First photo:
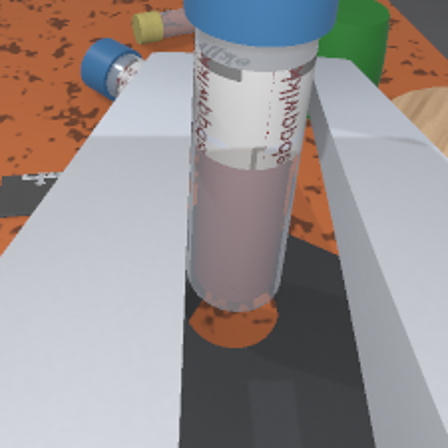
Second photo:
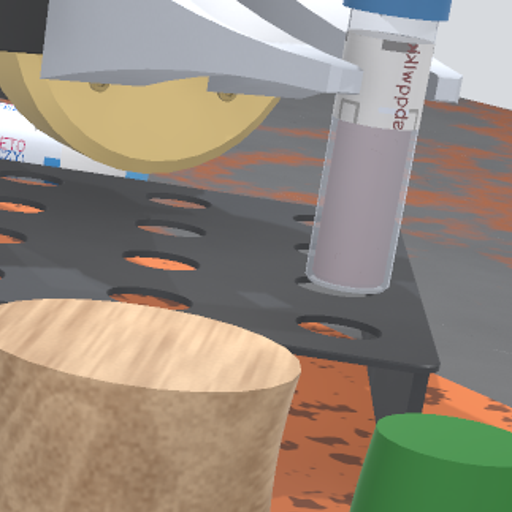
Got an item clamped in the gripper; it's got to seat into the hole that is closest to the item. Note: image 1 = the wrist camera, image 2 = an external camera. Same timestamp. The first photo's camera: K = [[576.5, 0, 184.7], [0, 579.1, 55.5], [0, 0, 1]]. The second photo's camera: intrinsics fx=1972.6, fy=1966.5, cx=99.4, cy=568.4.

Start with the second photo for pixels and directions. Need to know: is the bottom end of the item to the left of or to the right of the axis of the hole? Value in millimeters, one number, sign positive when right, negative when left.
-0.1

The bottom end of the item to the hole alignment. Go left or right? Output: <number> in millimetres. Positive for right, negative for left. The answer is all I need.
0.1
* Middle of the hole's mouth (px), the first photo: x=230, y=303
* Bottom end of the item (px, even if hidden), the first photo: x=233, y=273
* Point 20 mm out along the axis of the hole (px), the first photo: x=237, y=229
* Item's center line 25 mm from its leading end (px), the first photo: x=243, y=169
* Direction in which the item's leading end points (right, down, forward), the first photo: [-0.02, 0.86, 0.51]
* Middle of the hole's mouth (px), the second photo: x=338, y=327
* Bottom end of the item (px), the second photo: x=346, y=283
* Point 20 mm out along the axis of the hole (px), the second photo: x=356, y=230
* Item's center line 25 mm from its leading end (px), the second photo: x=368, y=160
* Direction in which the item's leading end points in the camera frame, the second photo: [-0.13, 0.92, 0.36]
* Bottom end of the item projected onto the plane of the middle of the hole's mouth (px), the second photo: x=338, y=326
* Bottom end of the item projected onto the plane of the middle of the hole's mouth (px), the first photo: x=230, y=304
